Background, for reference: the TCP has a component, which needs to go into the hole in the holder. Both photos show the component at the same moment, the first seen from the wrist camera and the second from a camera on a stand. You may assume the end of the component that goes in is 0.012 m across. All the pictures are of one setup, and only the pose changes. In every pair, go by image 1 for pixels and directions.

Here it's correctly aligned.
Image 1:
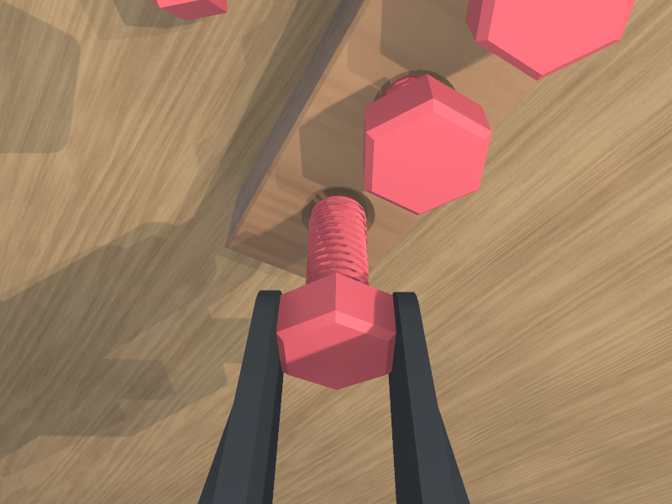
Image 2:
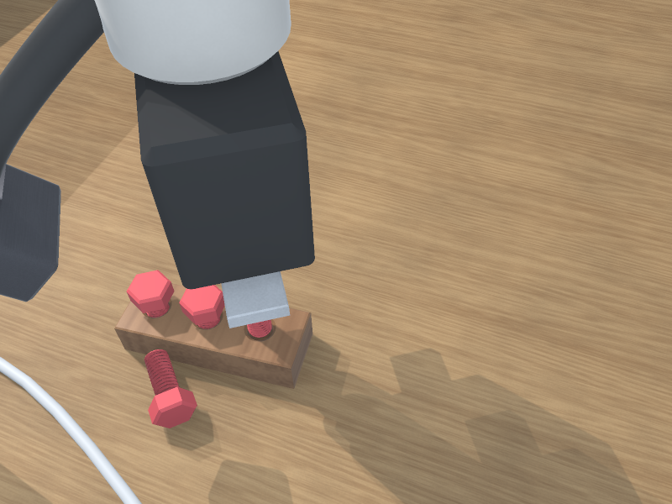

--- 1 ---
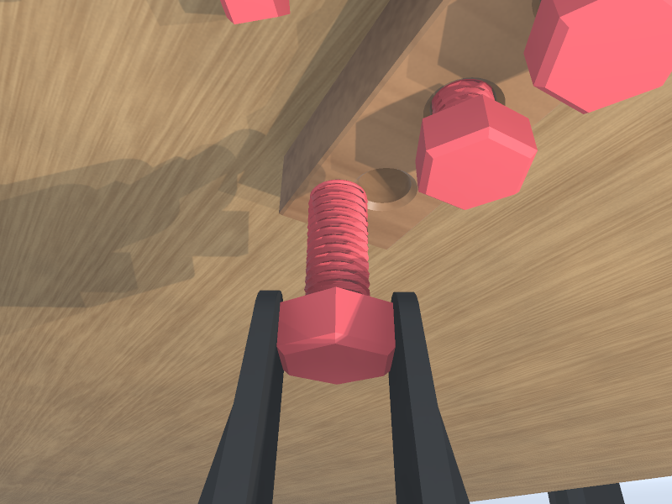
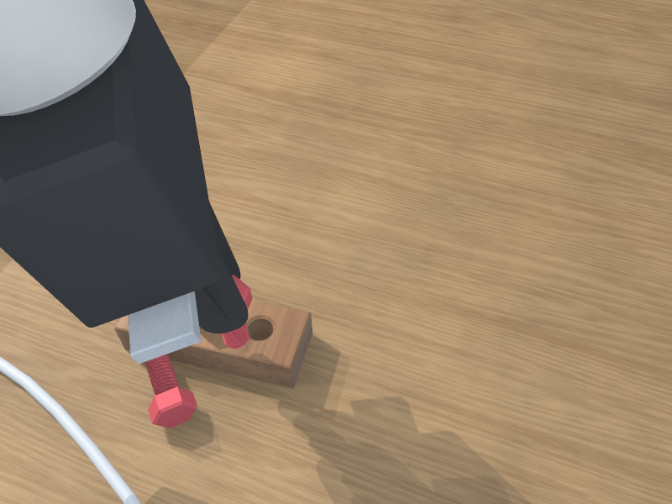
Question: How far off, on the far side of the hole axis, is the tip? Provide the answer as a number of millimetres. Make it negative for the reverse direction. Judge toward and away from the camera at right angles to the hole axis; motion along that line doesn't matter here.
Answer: -12.3

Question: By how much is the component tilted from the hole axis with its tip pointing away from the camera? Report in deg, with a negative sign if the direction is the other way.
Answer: 0

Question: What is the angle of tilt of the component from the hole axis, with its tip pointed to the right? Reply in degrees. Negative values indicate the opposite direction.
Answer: 0

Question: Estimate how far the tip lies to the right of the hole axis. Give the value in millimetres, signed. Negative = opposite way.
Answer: -10.0
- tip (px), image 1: (338, 197)
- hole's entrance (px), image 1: (384, 190)
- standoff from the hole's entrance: 11.6 mm
